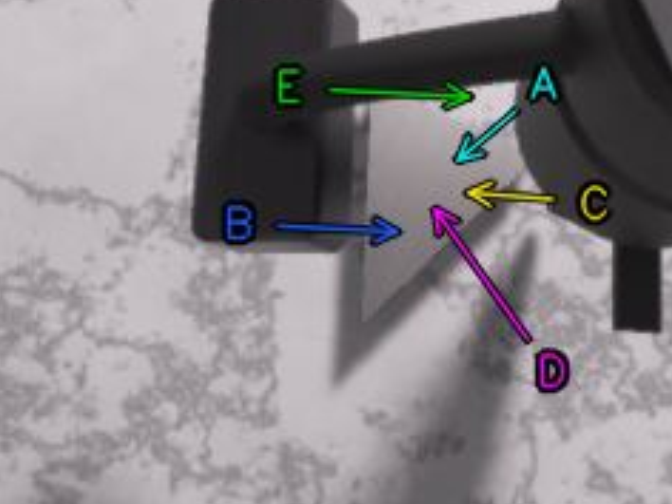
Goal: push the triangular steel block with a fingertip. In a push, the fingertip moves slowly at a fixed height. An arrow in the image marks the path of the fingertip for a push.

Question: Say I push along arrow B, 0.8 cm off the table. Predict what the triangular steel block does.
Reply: It slides, and turns counterclockwise by about 15° (seen from above).
